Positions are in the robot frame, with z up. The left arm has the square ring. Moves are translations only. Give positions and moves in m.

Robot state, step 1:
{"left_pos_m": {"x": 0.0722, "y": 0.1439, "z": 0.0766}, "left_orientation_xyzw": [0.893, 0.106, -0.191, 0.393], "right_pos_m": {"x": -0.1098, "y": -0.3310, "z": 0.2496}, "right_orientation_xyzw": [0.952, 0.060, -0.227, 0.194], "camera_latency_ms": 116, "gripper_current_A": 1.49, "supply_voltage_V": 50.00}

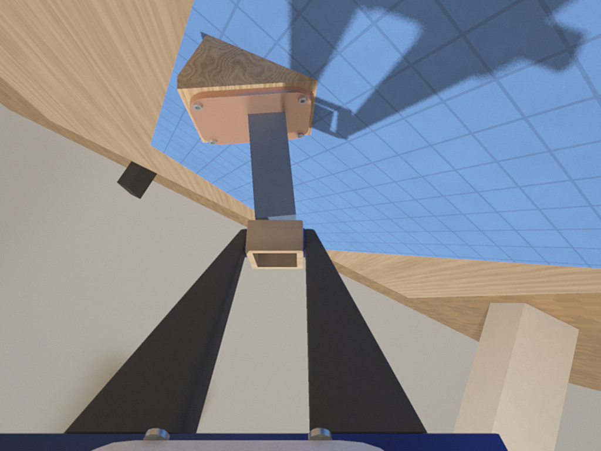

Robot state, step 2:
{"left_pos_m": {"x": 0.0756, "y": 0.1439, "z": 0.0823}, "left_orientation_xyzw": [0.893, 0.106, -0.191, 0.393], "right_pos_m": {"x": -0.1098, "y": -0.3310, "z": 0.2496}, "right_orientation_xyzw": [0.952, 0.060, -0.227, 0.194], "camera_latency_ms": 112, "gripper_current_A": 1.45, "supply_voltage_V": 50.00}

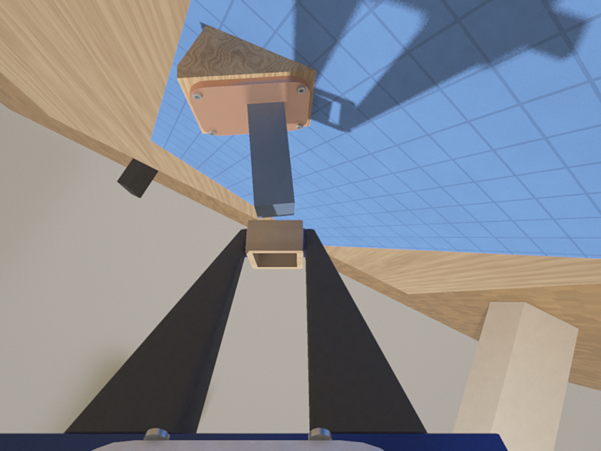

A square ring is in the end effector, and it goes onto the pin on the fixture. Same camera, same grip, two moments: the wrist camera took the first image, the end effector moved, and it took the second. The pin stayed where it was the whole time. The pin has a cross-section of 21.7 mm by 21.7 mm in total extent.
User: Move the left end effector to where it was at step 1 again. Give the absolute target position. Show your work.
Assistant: Now at {"x": 0.0756, "y": 0.1439, "z": 0.0823}
Move by {"x": -0.0034, "y": 0.0000, "z": -0.0057}
x: 0.0756 - 0.0034 = 0.0722
y: 0.1439 + 0.0000 = 0.1439
z: 0.0823 - 0.0057 = 0.0766
=> {"x": 0.0722, "y": 0.1439, "z": 0.0766}

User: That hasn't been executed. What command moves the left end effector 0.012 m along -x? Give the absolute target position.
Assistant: {"x": 0.0636, "y": 0.1439, "z": 0.0823}
